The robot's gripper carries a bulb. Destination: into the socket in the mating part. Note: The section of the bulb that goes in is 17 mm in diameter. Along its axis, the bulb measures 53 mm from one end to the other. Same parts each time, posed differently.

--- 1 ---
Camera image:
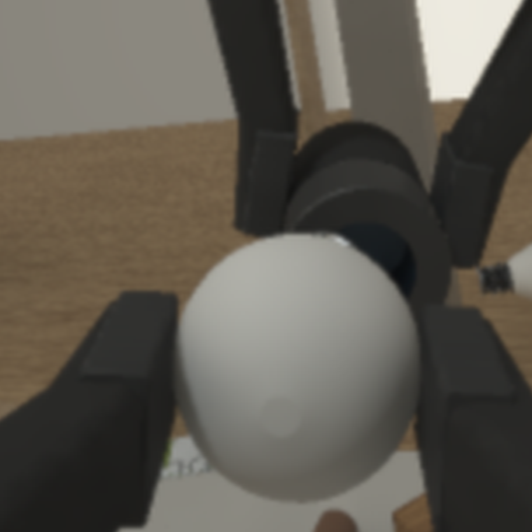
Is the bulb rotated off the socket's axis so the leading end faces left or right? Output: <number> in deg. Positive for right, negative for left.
5
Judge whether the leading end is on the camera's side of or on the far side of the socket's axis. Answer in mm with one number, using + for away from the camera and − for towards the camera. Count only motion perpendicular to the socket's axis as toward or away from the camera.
-1.1

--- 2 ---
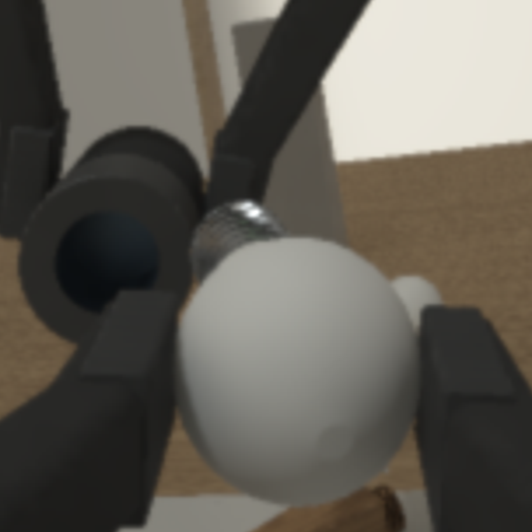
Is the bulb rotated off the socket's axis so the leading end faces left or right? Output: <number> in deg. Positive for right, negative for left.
-13
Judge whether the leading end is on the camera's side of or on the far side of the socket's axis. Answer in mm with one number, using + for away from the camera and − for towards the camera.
-8.0

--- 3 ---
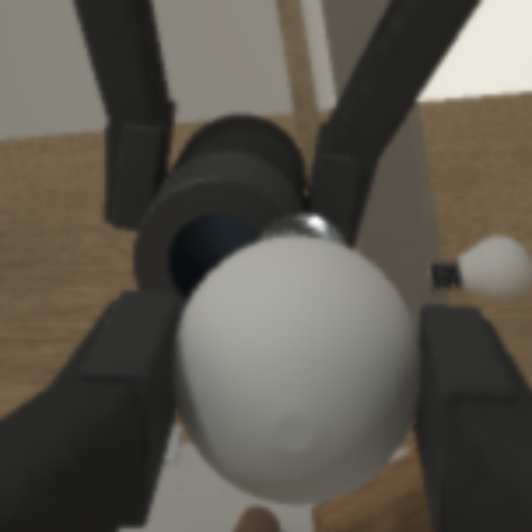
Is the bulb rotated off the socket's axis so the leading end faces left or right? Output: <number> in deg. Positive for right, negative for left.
0
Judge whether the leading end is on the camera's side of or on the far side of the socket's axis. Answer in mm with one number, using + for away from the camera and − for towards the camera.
-4.1

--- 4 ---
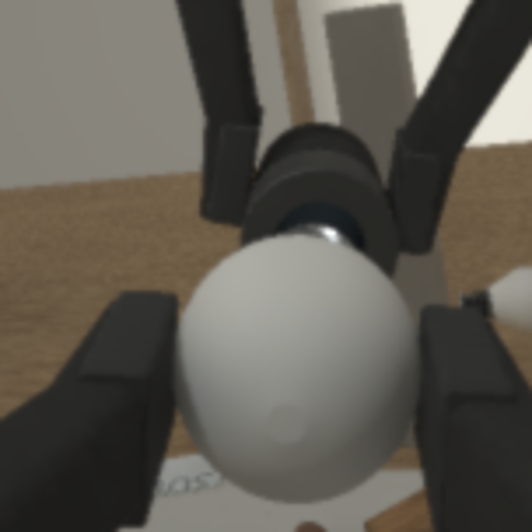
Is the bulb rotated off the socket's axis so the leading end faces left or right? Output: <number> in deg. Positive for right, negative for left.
3
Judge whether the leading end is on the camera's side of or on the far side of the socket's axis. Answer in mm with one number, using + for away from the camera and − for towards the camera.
-1.3
